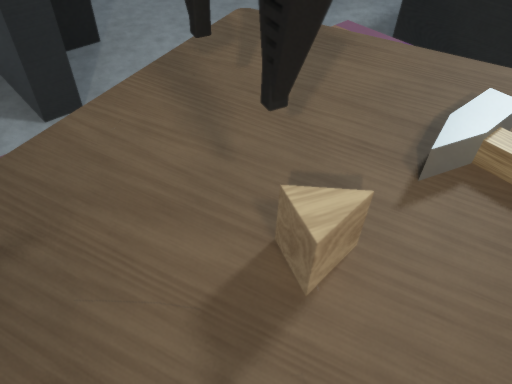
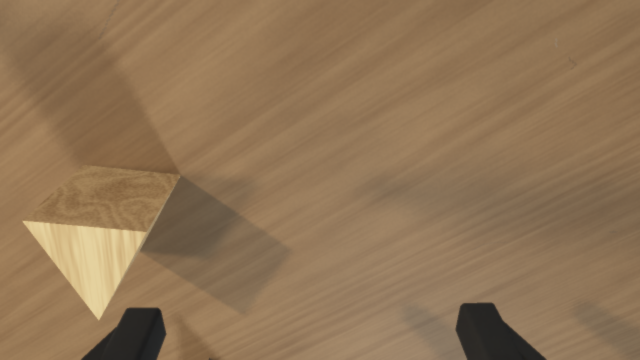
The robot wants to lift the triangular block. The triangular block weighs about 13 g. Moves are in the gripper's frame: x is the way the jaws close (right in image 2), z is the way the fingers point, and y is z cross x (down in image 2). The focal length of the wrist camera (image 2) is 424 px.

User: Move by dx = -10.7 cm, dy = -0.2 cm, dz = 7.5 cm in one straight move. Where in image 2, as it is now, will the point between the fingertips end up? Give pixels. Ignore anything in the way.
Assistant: (18, 163)

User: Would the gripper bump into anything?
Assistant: Yes.

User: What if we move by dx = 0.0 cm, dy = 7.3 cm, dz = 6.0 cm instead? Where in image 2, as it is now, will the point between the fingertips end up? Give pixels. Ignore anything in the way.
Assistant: (311, 340)

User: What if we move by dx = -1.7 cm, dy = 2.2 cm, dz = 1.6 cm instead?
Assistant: (250, 335)

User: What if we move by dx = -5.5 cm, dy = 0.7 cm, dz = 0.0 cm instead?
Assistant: (63, 345)
